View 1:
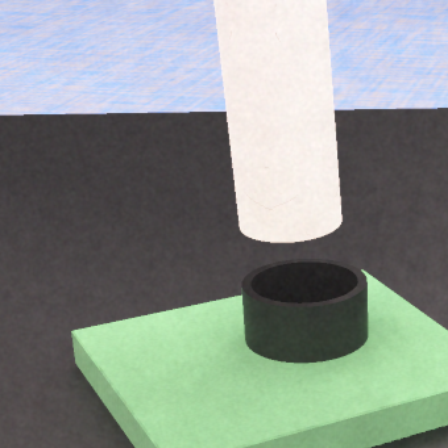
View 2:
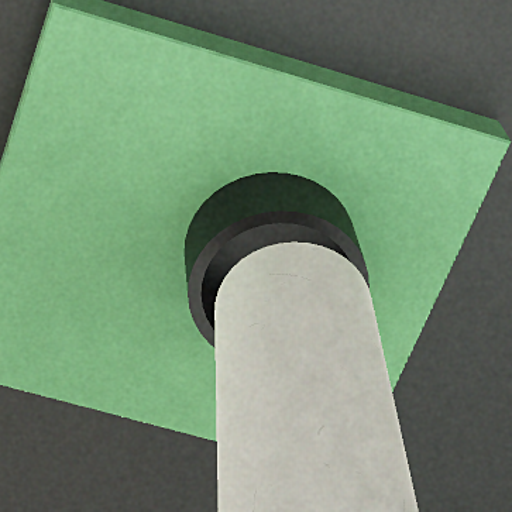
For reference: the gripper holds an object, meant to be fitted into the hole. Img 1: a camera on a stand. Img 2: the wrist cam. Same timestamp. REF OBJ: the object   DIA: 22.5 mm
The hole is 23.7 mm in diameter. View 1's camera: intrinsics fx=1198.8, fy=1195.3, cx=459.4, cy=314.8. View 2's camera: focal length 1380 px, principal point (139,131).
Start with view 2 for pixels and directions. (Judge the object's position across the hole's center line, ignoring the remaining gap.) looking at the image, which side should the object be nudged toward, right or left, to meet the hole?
left

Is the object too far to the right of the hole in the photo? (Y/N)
Y

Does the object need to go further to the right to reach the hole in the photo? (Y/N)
N

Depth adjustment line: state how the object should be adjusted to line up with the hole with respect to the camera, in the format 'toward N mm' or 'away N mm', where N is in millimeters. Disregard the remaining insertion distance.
away 4.1 mm

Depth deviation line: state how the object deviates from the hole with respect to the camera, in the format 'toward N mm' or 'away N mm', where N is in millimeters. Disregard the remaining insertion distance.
toward 4.1 mm

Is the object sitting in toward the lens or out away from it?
in

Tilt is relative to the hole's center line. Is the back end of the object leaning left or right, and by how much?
Left, 3°

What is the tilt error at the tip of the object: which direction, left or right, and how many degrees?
Right, 3°
